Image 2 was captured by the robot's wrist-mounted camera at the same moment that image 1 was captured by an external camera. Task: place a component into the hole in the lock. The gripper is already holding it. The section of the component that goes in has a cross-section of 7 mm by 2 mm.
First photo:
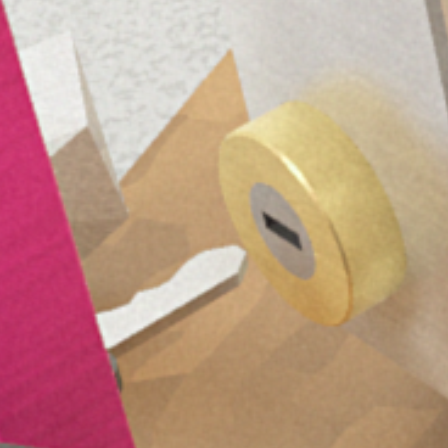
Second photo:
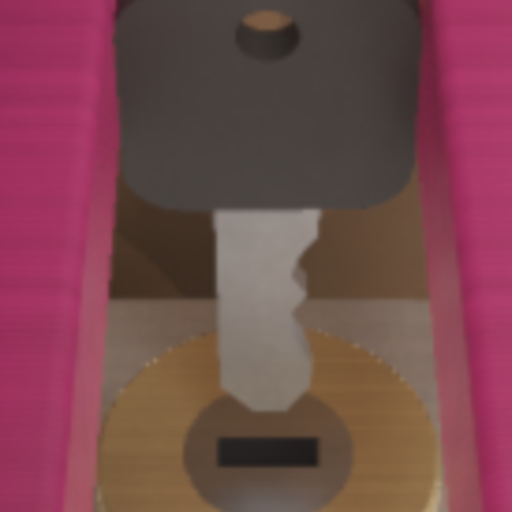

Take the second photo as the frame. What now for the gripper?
It's lined up and straight, so push it straight in.
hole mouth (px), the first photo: [282, 230]
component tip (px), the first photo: [242, 255]
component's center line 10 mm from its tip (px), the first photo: [172, 296]
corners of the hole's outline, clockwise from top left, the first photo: [261, 210], [299, 233], [303, 252], [266, 228]
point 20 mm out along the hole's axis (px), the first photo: [143, 311]
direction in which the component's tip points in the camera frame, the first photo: [0.74, -0.45, 0.49]
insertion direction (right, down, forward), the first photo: [0.75, -0.45, 0.48]
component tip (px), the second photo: [268, 401]
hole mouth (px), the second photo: [268, 452]
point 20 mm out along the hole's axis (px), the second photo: [269, 274]
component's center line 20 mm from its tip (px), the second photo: [268, 212]
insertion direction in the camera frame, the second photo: [0.00, 0.73, 0.68]
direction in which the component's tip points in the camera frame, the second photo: [0.01, 0.73, 0.68]
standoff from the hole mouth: 0.006 m
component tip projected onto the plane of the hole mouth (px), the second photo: [268, 451]
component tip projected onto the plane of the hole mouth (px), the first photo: [282, 231]
